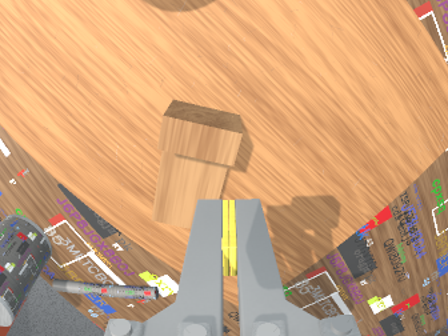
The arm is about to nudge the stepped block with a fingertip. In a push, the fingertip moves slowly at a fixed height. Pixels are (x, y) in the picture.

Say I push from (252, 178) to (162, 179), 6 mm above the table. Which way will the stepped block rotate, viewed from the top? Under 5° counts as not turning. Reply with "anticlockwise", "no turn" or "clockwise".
clockwise
